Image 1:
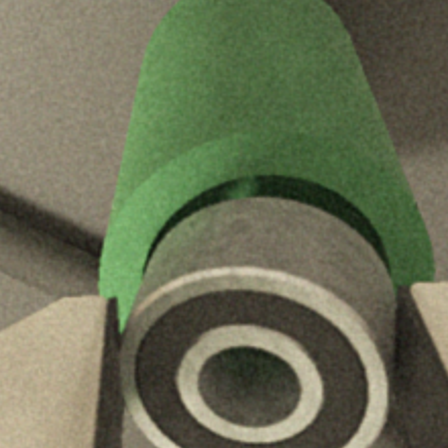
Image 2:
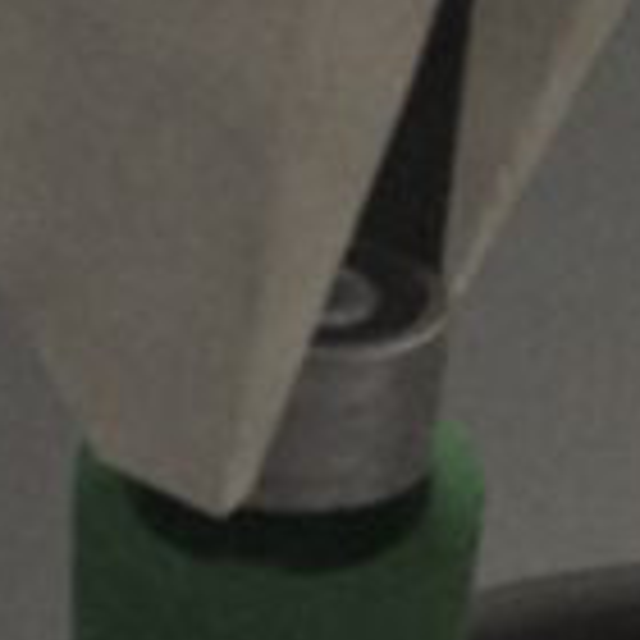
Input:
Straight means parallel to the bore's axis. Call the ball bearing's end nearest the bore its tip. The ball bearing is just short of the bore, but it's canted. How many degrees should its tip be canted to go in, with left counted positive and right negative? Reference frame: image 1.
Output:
+10°

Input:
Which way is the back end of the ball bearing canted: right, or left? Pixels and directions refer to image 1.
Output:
It's canted left.

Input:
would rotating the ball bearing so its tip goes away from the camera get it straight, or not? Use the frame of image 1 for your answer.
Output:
yes
